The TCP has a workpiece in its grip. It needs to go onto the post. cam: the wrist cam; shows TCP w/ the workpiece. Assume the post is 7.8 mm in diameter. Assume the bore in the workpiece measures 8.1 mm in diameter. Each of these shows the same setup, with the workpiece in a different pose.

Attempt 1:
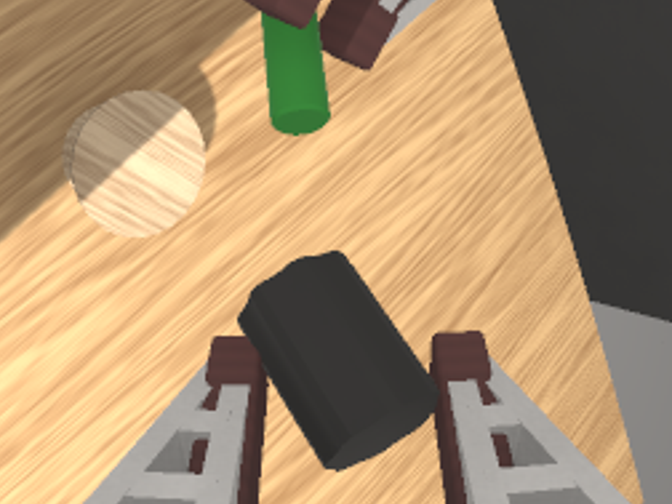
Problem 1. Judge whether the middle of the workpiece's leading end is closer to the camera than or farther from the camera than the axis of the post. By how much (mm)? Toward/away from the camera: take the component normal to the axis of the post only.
Farther, 1 mm
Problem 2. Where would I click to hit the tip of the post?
[300, 122]
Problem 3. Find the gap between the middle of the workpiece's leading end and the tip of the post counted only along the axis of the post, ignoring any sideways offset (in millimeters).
22 mm

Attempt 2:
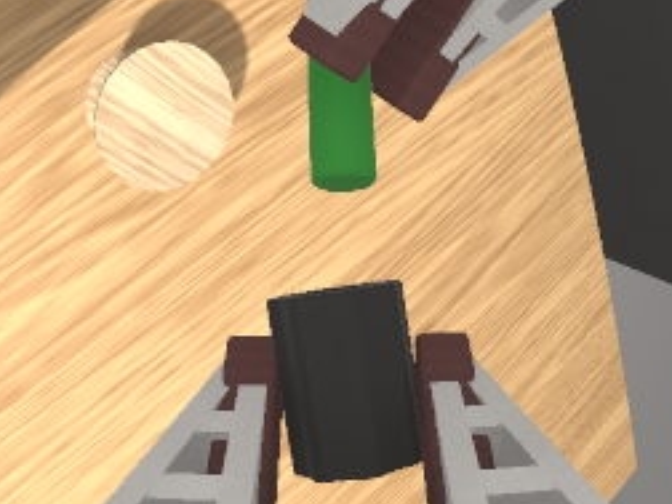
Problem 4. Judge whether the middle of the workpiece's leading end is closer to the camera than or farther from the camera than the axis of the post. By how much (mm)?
0 mm
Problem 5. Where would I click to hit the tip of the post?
[343, 183]
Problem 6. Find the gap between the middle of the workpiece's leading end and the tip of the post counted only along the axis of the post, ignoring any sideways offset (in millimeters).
13 mm

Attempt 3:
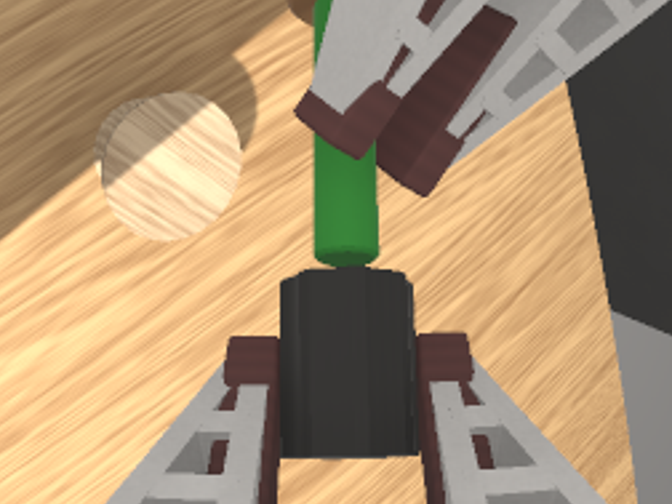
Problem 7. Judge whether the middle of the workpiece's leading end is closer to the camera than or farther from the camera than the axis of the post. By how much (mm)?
0 mm
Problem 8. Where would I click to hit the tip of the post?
[346, 259]
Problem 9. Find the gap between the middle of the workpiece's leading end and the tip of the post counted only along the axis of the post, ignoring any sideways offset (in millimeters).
3 mm

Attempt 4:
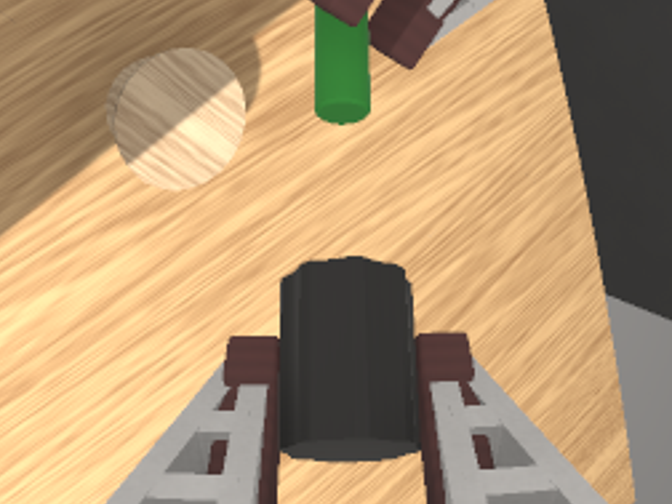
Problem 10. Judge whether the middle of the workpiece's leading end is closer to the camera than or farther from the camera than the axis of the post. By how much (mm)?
Closer, 7 mm
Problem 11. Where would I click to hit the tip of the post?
[342, 114]
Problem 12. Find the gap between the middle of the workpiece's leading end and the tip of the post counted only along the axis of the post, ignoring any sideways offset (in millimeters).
25 mm

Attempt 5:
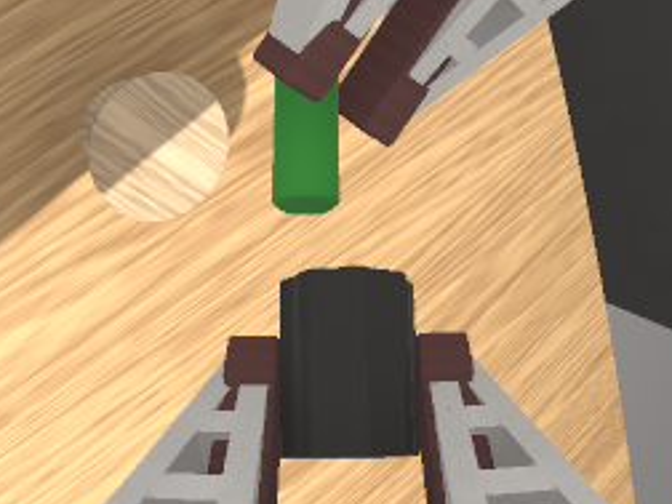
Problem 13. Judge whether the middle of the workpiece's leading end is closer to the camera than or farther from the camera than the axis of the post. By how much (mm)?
Farther, 4 mm
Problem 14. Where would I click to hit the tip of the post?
[305, 205]
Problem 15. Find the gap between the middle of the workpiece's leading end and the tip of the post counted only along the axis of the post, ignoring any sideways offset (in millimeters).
8 mm

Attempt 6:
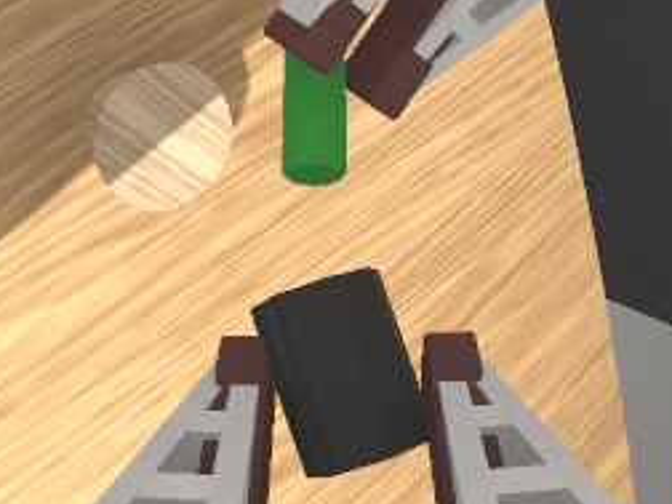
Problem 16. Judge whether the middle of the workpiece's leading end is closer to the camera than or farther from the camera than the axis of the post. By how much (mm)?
Farther, 1 mm
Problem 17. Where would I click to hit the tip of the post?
[314, 175]
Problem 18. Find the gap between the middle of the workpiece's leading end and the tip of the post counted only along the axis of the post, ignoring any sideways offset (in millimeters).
13 mm

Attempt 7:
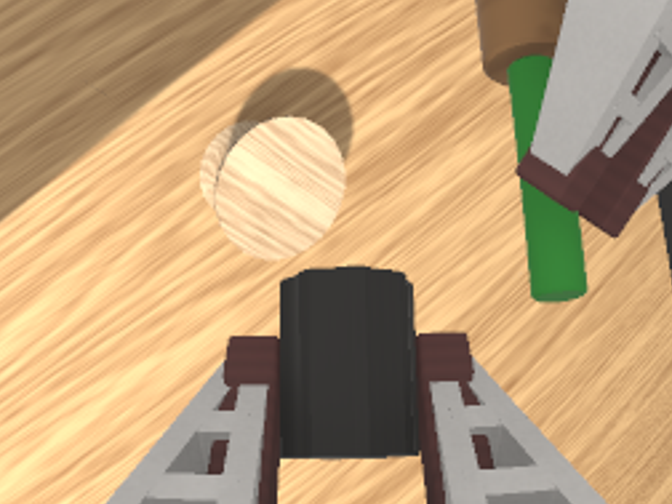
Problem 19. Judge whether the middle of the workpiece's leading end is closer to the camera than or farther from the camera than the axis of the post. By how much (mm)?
Closer, 17 mm
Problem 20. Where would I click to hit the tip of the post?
[559, 297]
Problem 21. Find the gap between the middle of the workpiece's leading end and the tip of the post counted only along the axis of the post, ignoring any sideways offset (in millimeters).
0 mm

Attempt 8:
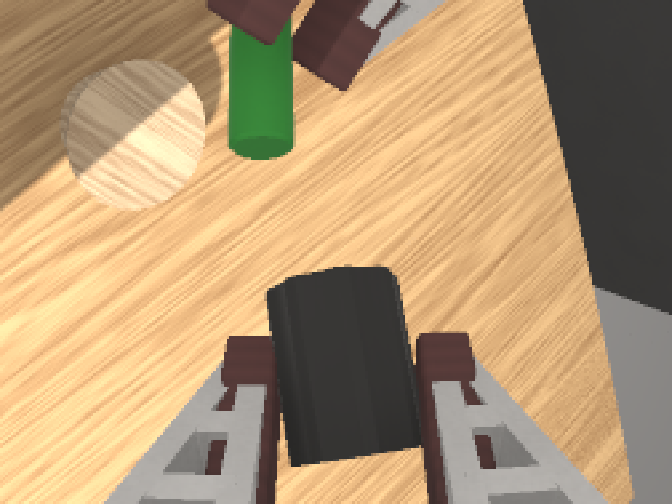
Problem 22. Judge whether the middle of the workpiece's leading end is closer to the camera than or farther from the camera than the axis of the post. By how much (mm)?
Farther, 5 mm
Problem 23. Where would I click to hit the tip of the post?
[261, 148]
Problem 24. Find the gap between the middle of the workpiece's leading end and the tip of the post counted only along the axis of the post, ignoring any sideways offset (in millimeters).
15 mm
